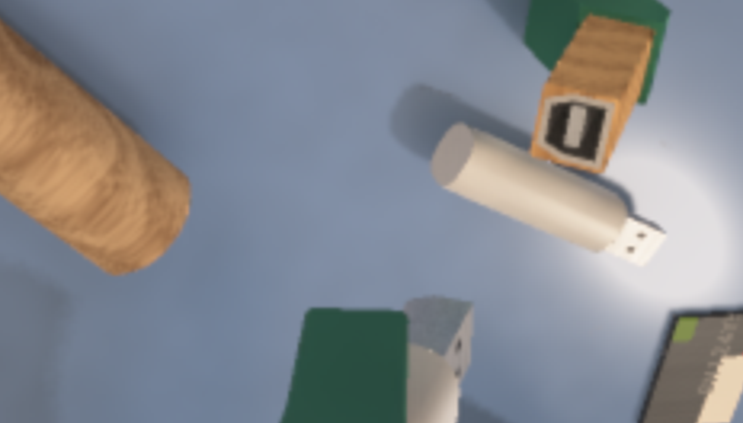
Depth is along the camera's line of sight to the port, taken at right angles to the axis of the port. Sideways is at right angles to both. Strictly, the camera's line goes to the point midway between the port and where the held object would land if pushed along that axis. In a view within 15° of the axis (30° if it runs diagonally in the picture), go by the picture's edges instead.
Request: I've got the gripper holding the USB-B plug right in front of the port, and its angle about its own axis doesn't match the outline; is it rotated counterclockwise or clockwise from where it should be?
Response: It's rotated 6° counterclockwise from where it should be.

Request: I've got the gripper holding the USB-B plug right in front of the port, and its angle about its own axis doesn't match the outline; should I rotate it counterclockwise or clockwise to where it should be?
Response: Rotate it 6° clockwise.

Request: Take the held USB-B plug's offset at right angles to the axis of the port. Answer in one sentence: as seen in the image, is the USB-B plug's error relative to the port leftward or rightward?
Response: Its error is leftward.
